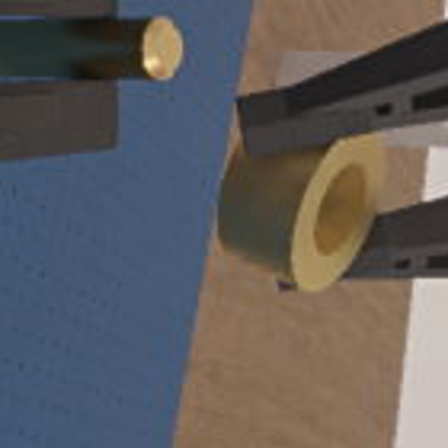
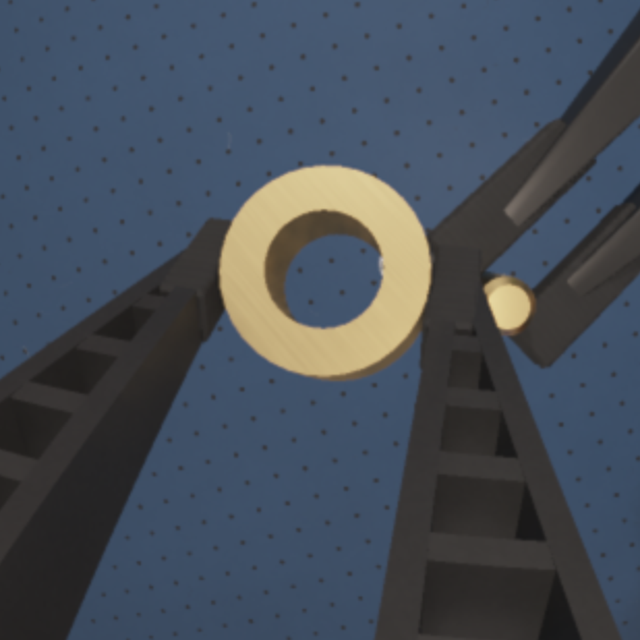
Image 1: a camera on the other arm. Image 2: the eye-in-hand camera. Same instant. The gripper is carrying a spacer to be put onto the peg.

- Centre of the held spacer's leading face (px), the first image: (267, 179)
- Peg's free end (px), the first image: (169, 48)
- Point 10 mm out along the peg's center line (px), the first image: (230, 48)
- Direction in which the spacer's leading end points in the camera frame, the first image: [-0.85, -0.28, 0.44]
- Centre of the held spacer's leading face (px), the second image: (337, 286)
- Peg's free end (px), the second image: (508, 307)
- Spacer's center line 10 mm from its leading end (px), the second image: (326, 273)
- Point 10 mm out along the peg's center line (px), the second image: (526, 313)
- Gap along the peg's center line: 6.6 mm
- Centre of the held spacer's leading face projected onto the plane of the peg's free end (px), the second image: (336, 283)
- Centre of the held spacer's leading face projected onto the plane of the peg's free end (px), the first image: (229, 177)
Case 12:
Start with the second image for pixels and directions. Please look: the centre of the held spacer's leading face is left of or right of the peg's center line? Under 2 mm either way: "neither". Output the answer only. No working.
Left
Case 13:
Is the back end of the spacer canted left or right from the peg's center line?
Left
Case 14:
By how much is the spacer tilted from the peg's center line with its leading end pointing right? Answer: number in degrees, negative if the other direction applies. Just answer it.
9
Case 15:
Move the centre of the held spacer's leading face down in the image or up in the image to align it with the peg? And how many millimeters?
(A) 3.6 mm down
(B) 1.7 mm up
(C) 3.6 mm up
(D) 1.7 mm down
A
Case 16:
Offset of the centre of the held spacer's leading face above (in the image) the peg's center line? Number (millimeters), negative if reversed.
3.6
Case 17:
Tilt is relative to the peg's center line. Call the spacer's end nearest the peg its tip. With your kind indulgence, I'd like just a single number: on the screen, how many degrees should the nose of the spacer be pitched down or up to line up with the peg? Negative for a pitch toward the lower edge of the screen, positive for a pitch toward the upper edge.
+14°
